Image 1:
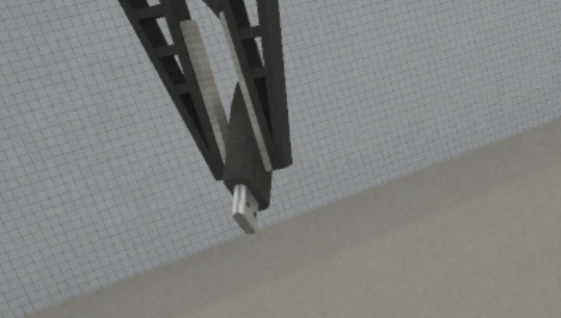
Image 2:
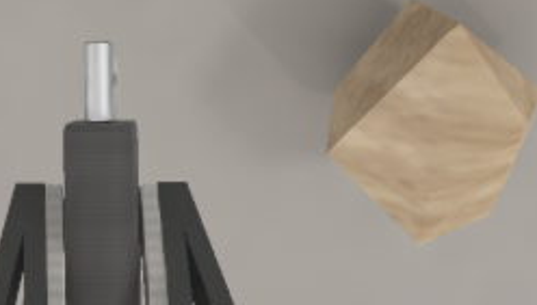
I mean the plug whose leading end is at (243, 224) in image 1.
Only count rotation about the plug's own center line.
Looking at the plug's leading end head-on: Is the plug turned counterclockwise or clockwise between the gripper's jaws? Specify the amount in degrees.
clockwise, 7 degrees
